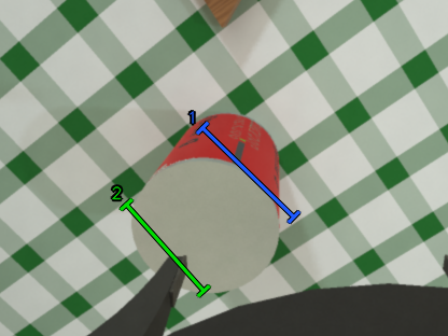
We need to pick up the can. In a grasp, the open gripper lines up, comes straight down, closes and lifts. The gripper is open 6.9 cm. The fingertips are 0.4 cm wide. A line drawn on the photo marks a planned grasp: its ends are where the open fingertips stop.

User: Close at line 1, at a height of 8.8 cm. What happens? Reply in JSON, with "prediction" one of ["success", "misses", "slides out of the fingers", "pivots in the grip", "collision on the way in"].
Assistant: {"prediction": "slides out of the fingers"}
